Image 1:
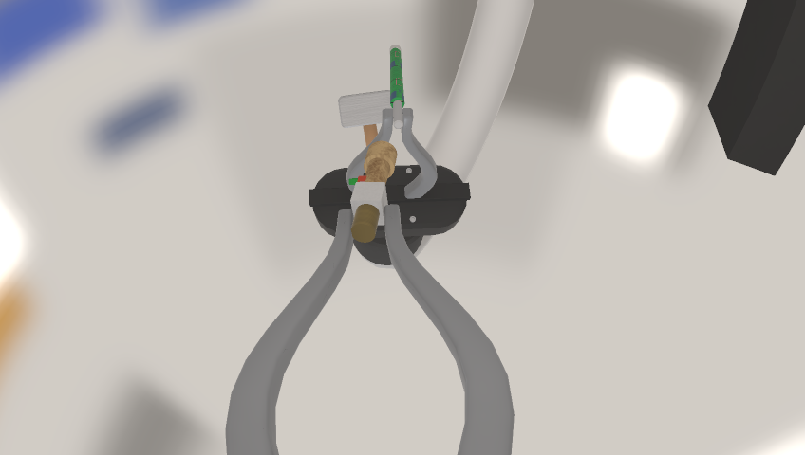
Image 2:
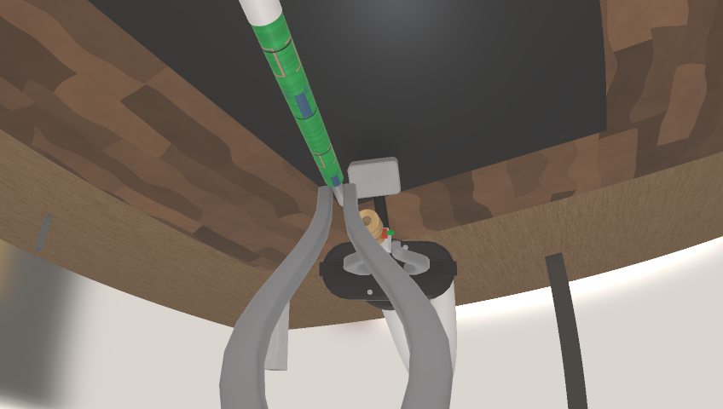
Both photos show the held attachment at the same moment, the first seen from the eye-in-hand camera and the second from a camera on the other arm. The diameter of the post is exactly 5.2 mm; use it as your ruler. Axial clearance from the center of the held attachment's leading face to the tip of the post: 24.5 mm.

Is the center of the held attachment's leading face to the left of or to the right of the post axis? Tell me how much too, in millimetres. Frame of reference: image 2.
right, 7.3 mm

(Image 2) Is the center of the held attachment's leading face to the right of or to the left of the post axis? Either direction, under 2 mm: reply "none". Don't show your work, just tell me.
right

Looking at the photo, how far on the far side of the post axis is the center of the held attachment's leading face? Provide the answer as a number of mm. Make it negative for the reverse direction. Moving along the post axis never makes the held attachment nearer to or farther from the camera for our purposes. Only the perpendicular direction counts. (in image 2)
-4.0

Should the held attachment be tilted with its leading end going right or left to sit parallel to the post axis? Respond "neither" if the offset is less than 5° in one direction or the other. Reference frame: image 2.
right

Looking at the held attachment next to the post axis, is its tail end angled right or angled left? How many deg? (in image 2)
right, 7°

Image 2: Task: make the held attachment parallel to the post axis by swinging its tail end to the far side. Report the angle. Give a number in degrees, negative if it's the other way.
3

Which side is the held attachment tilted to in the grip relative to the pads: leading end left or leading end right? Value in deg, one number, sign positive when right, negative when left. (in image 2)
-9
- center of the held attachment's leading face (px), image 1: [382, 153]
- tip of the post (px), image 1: [398, 125]
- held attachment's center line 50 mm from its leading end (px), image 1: [365, 222]
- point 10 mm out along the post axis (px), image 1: [398, 134]
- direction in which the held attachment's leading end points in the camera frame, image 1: [0.10, -0.67, 0.73]
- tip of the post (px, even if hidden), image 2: [344, 202]
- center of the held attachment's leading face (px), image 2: [366, 220]
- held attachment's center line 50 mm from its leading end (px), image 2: [384, 246]
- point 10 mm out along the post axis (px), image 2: [347, 209]
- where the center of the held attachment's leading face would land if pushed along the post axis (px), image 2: [360, 203]
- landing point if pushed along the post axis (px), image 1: [382, 128]

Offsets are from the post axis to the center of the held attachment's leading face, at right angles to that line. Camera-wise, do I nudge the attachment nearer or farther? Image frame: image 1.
nearer

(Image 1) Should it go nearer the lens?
Yes

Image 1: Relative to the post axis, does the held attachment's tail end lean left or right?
left

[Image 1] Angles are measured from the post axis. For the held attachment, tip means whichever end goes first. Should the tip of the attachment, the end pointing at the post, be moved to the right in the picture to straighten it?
No
